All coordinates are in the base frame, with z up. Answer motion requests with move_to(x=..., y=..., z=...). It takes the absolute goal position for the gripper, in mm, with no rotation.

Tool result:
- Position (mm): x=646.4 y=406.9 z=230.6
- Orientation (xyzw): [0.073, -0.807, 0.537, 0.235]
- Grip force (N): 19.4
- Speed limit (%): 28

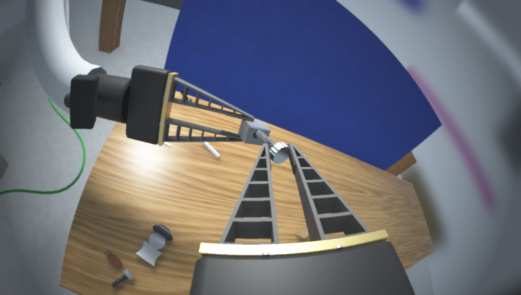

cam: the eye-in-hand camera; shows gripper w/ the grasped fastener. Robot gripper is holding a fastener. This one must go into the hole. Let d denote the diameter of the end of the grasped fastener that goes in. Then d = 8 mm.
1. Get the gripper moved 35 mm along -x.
move_to(x=611.4, y=406.9, z=230.6)
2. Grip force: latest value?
19.4 N
